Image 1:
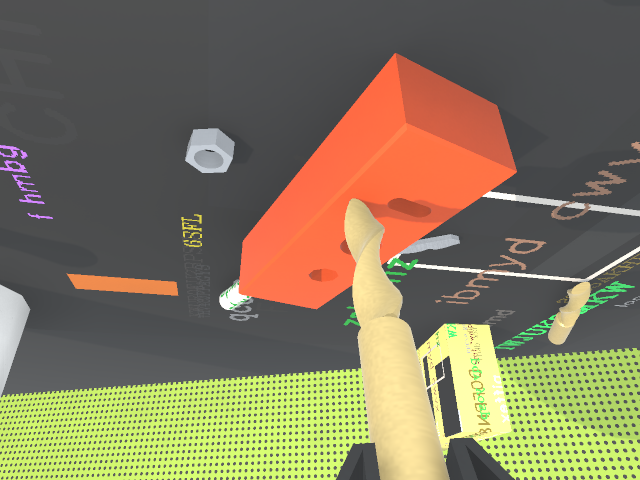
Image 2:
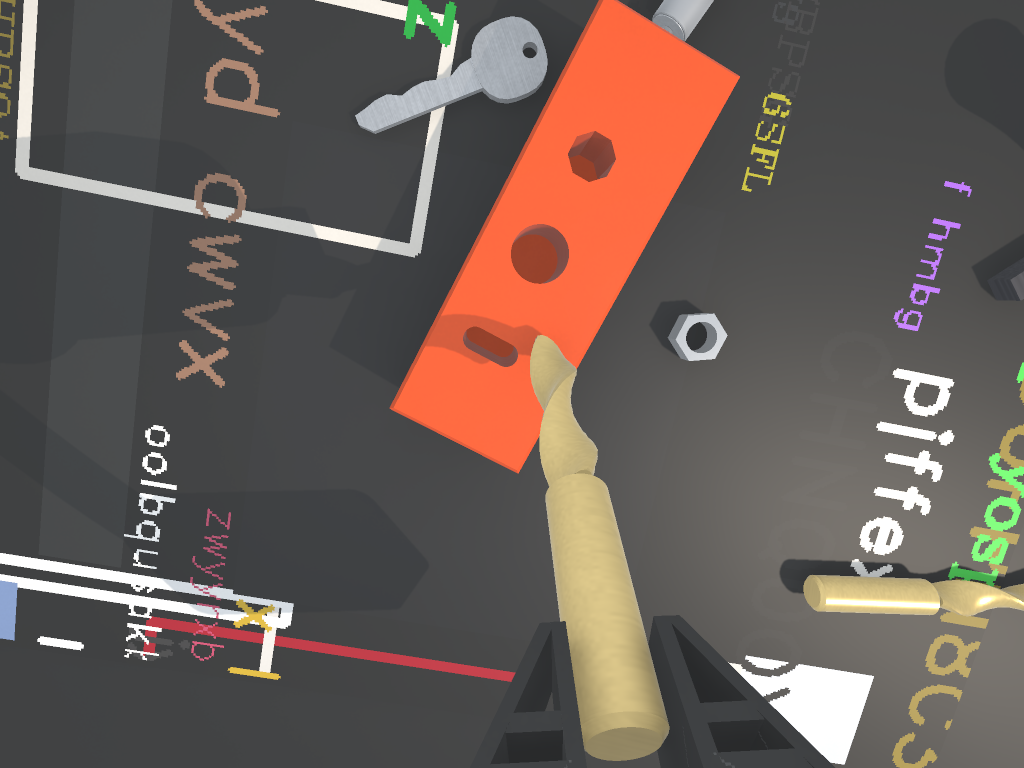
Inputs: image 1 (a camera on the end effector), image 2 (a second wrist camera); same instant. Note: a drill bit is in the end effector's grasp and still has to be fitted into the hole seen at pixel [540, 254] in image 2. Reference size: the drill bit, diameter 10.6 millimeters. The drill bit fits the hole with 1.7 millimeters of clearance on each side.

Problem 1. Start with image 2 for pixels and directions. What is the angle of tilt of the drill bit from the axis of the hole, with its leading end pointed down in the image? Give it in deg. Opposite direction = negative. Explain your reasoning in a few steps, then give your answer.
Leading end at (549,351)
50 mm back along its center line: (579,510)
If it were straight, that would be at (589,386)
The difference has a component of 132.9 px down in the image
At about 6.26 px/mm, that's 132.9 / 6.26 = 21.2 mm
Its tail end leans asin(21.2 / 50) = 25° that way, so its leading end points up in the image
Final answer: -25
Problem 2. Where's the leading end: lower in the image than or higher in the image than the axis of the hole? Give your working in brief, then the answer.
Leading end at (549,351), hole at (540,254)
Gap along the axis ≈ 2.1 mm
Pushed straight in, it lands at (548,350)
Its miss has a component of 96.3 px down in the image
Scale that way ≈ 4.19 px/mm
Offset = 96.3 / 4.19 = 23.0 mm
Final answer: lower
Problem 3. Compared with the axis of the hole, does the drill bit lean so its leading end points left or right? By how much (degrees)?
0°
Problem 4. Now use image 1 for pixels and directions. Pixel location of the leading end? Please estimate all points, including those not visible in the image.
(361,212)
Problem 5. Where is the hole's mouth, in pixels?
(361,245)
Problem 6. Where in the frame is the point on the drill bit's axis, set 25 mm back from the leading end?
(371,267)
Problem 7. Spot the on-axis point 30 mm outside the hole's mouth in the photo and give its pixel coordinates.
(367,334)
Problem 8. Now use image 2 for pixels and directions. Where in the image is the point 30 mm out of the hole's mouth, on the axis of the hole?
(556,241)
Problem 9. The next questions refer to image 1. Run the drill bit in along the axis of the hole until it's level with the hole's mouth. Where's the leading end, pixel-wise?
(360,206)
